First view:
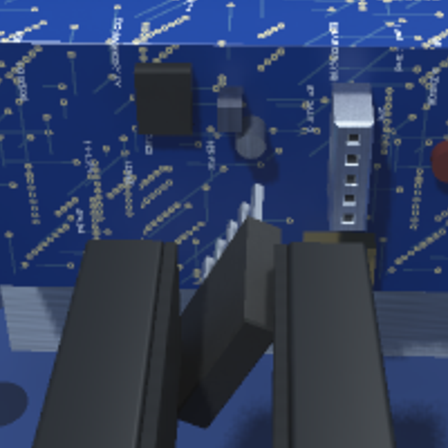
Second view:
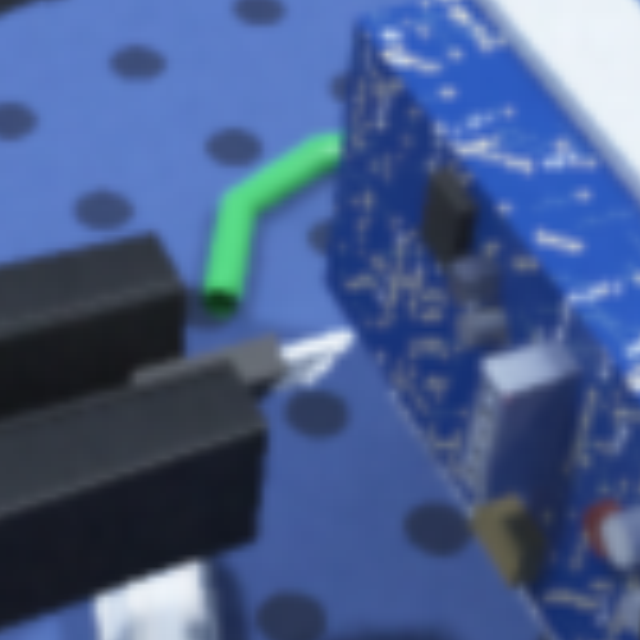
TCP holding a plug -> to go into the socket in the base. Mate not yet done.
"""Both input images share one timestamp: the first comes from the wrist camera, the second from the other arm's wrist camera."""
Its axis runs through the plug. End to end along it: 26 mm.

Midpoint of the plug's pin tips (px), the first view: x=232, y=224
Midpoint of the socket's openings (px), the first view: x=350, y=180
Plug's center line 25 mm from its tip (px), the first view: x=224, y=371
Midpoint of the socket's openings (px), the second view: x=480, y=435
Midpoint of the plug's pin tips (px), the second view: x=331, y=356
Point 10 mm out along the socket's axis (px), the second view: x=402, y=460
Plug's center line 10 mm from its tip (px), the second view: x=251, y=379
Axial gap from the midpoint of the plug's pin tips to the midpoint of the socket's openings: 11.3 mm
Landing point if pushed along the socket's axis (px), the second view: x=418, y=331
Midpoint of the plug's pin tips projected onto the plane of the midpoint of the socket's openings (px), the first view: x=235, y=169

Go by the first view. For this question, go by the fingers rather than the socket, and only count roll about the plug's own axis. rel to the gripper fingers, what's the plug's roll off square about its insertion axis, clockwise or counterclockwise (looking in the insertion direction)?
clockwise

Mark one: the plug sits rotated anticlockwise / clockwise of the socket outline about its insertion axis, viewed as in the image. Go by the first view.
clockwise

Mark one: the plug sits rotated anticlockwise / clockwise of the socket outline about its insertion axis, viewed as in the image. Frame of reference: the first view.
clockwise

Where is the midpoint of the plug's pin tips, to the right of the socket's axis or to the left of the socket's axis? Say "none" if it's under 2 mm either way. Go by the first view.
Left

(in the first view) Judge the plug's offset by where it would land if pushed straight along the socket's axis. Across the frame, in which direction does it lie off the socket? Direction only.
left

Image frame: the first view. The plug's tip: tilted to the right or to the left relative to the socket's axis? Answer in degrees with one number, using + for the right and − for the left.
0

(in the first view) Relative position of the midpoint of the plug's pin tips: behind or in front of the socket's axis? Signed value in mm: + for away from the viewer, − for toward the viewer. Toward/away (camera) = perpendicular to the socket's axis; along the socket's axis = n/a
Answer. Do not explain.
-2.0
